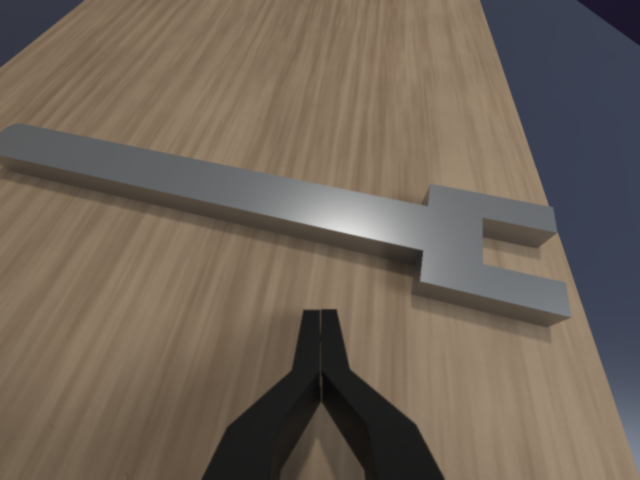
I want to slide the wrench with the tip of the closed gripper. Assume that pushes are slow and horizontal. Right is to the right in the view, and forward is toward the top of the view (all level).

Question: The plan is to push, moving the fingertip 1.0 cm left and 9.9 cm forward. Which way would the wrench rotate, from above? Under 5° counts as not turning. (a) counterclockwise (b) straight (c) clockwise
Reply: a

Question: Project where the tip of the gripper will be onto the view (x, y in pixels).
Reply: (302, 144)

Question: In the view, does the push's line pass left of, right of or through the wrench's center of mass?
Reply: Right of it
